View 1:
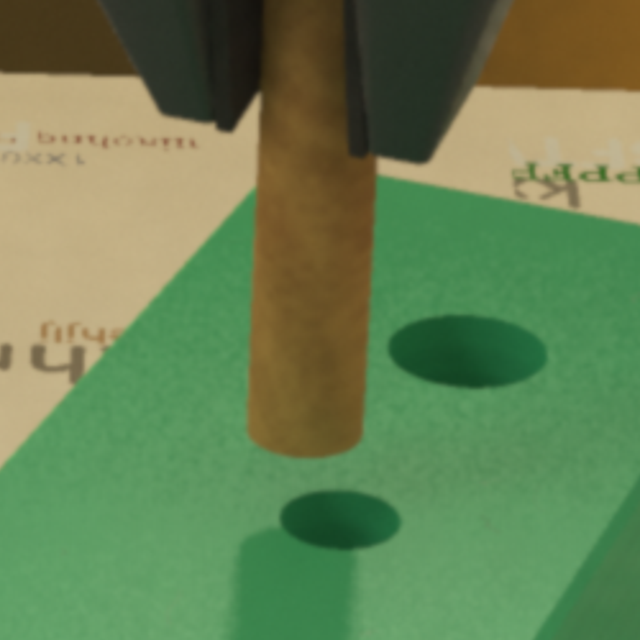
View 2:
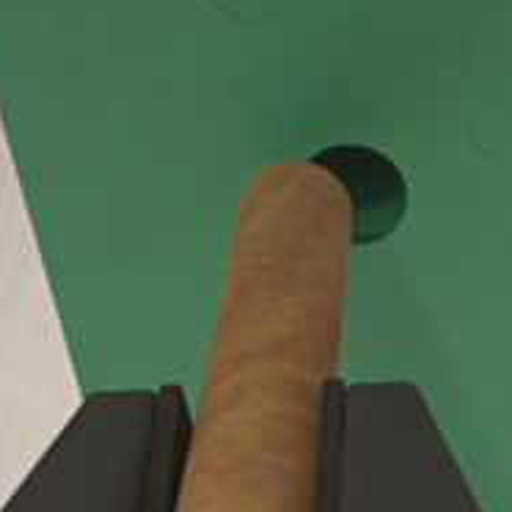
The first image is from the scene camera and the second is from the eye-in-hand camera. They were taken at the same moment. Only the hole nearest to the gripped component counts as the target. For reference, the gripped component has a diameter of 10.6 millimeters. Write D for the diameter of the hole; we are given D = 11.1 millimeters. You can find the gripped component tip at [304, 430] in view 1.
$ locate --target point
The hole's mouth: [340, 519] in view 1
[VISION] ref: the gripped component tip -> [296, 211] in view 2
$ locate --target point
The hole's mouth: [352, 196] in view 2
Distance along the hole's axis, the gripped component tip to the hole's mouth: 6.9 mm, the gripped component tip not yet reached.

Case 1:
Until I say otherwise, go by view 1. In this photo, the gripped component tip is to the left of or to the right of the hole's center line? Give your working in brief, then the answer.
Leading end at [304, 430], hole at [340, 519]
Gap along the axis ≈ 6.9 mm
Pushed straight in, it lands at [301, 497]
Its miss has a component of 39.6 px left
Scale that way ≈ 11.02 px/mm
Offset = 39.6 / 11.02 = 3.6 mm
Final answer: left

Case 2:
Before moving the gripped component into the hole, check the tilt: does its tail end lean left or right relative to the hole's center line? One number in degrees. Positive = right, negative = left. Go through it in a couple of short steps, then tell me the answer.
Leading end at [304, 430]
30 mm back along its center line: [318, 129]
If it were straight, that would be at [318, 129]
The difference has a component of 0.0 px left
At about 11.44 px/mm, that's 0.0 / 11.44 = 0.0 mm
Its tail end leans asin(0.0 / 30) = 0° that way
Final answer: 0

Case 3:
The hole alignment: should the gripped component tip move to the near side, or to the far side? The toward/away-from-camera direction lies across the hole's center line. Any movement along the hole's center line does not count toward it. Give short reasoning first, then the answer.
View 1: leading end at [304, 430], hole at [340, 519]
View 2: leading end at [296, 211], hole at [352, 196]
Let g be the gap along the axis, d the offset away from view 1's camera, and s the offset to the right in view 1
s ≈ -3.6 mm
In view 1 it looks 7.9 mm out along the axis: 0.87 g + 0.49 d = 7.9
In view 2 it looks 2.1 mm out along the axis: 0.5 g - 0.76 d - 0.43 s = 2.1
Solving: g = 6.9 mm, d = 3.8 mm
Final answer: near side

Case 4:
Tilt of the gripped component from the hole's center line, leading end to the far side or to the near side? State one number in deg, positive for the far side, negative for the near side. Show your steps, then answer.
Leading end at [304, 430]
30 mm back along its center line: [318, 129]
If it were straight, that would be at [318, 129]
The difference has a component of 0.0 px to the far side
At about 4.78 px/mm, that's 0.0 / 4.78 = 0.0 mm
Its tail end leans asin(0.0 / 30) = 0° that way
Final answer: 0

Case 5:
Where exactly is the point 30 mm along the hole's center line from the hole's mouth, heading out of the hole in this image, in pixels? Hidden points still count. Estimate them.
[355, 221]

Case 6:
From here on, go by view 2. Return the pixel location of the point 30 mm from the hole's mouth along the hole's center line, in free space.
[333, 377]

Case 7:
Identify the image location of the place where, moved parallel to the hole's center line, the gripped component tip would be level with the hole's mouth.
[302, 175]

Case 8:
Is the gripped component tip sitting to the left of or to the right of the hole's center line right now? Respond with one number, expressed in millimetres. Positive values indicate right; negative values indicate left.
-5.1

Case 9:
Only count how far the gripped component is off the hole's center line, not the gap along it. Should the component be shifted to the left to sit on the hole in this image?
No
